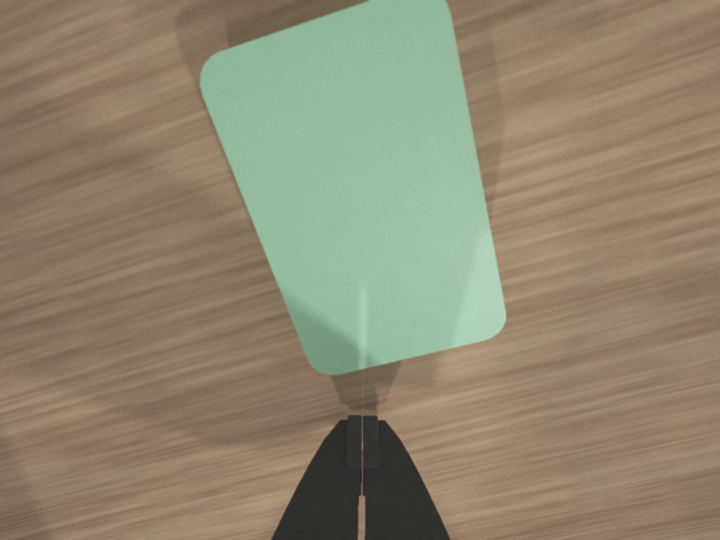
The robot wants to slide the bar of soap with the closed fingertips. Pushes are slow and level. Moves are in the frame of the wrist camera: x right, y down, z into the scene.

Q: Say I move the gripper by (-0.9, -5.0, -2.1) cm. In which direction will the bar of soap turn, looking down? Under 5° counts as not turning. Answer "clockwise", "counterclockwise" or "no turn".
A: clockwise

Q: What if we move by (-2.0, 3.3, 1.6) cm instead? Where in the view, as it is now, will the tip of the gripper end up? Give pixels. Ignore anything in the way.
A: (310, 501)
